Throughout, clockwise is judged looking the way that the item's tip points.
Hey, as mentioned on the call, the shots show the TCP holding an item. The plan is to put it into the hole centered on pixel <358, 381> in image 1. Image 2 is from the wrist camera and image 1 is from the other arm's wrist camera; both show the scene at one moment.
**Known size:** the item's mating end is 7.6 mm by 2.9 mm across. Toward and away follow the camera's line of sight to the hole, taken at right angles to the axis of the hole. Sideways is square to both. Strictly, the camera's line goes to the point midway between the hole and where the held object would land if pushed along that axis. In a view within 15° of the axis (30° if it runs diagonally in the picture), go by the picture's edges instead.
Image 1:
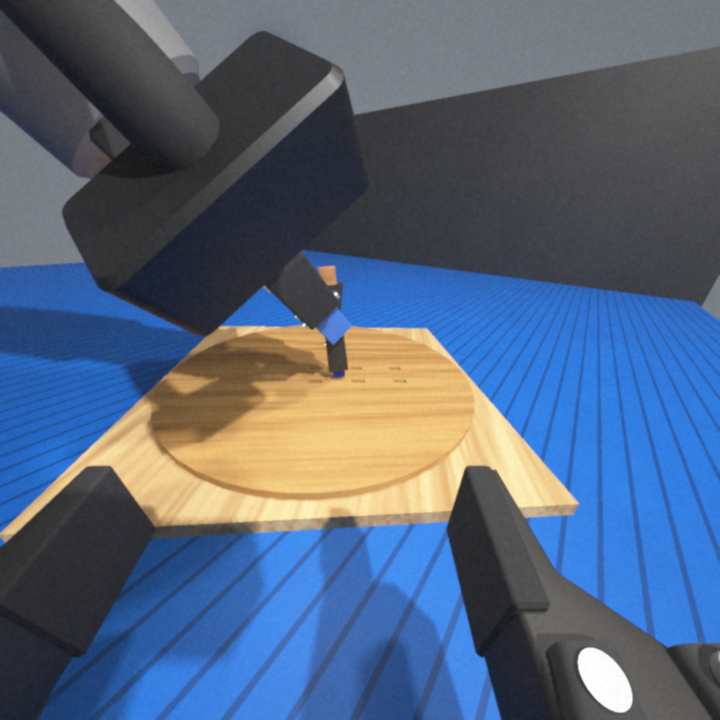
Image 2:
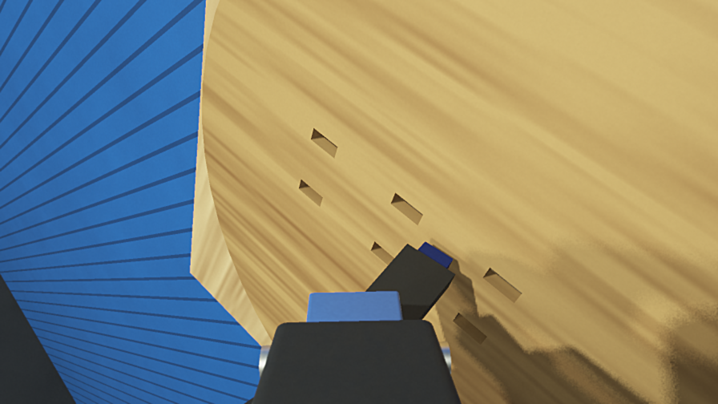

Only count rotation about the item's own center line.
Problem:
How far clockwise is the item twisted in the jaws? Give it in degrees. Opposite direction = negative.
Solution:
16.8
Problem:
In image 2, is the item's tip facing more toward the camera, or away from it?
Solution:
away
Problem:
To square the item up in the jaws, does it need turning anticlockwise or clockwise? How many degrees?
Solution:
anticlockwise, 16.8 degrees
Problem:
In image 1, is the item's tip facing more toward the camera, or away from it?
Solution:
away
